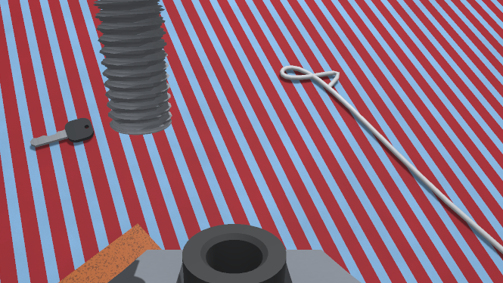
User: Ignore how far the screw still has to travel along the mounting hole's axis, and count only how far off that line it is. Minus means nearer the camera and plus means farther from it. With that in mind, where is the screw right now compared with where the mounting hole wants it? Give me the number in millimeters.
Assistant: +1.7 mm

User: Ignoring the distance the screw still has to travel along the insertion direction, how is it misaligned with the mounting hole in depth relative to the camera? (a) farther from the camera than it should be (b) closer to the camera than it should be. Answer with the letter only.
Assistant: a

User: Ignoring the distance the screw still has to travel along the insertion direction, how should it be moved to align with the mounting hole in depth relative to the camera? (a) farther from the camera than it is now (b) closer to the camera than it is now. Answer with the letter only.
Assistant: b

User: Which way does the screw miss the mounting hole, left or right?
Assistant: left
